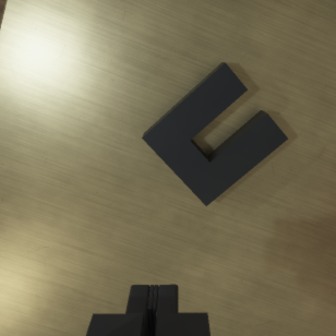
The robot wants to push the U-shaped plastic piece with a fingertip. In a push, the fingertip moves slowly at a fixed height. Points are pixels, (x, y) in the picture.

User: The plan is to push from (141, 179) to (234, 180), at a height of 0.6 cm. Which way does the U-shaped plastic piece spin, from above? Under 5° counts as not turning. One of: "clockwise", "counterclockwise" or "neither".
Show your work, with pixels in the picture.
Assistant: In the picture, it goes mostly right.
The center of mass is at (210, 138).
The push's line passes below the center of mass.
Pushing right, below the center of mass, turns it counterclockwise.
Answer: counterclockwise
